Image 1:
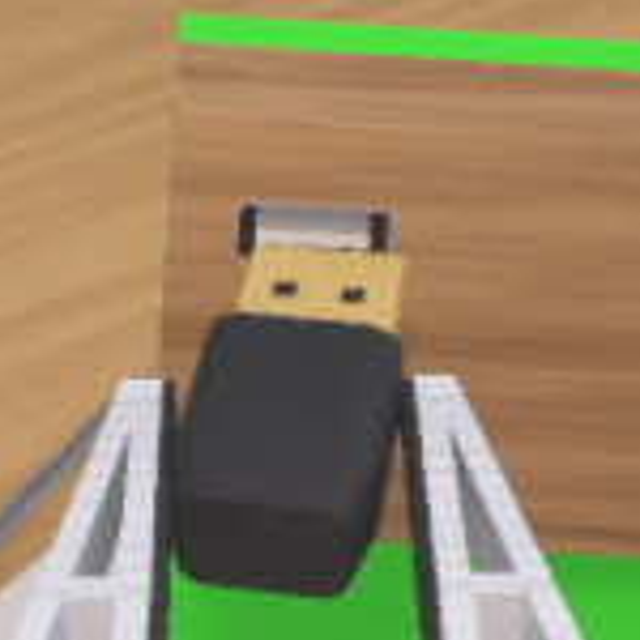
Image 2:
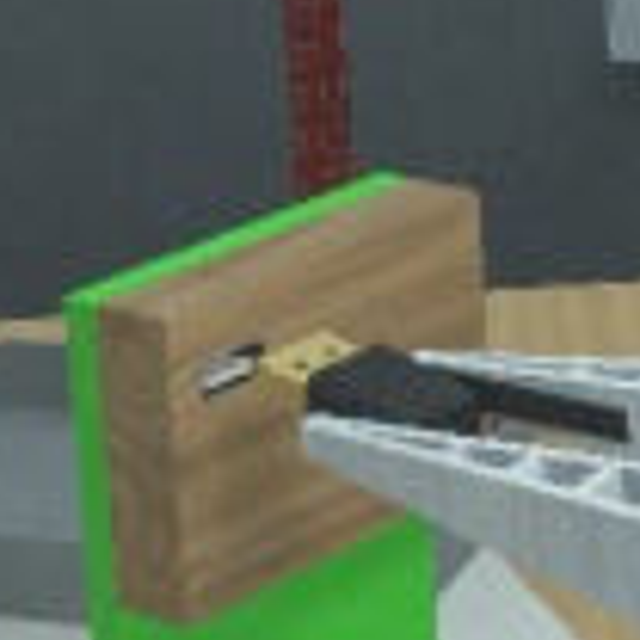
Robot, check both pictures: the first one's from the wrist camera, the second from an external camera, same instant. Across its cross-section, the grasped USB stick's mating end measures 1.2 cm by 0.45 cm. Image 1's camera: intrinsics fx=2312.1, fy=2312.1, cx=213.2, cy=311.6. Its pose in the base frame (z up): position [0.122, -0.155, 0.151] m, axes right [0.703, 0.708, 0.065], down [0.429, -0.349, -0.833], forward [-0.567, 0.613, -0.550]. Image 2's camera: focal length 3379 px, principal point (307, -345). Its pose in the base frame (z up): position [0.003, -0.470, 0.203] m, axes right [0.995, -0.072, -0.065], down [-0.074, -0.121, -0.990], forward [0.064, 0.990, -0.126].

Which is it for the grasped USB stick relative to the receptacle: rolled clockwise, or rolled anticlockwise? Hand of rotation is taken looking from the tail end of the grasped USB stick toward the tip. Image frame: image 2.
Anticlockwise

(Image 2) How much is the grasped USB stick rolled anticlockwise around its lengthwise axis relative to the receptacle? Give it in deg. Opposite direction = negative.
5

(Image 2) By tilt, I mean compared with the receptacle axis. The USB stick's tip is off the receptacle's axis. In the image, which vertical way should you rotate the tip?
Down

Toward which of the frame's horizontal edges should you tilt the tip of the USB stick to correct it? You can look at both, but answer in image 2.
Toward the bottom edge

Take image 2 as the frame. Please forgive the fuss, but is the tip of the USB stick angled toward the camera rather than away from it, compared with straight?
No

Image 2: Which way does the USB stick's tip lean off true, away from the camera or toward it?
Away

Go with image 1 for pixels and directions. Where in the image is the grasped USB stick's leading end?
(330, 270)

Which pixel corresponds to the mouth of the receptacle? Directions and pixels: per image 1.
(313, 235)

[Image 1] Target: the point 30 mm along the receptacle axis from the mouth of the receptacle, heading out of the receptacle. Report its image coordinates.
(324, 449)

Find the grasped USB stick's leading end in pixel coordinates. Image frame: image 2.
(289, 359)

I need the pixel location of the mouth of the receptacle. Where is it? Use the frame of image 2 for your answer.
(232, 369)

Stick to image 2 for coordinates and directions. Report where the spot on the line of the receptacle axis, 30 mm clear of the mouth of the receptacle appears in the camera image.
(402, 409)

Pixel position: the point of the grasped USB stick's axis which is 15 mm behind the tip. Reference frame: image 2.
(361, 397)

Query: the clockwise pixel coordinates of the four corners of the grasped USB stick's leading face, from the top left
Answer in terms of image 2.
(253, 359), (323, 329), (325, 360), (255, 390)

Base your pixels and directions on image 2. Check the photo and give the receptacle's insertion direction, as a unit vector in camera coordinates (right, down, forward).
[-0.75, -0.03, 0.66]

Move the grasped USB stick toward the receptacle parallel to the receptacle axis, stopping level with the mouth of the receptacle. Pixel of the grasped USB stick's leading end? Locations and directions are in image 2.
(235, 347)

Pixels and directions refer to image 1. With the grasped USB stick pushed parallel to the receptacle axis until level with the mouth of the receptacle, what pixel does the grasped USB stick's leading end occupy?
(326, 206)

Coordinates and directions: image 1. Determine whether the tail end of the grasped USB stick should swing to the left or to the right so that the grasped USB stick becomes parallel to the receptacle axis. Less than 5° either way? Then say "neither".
Right

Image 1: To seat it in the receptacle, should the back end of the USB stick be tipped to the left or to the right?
right

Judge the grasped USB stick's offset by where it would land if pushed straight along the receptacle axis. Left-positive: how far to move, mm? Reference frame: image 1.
1.2 mm

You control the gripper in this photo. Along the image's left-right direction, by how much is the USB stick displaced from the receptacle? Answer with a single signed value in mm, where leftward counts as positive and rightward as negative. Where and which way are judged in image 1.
-1.2 mm
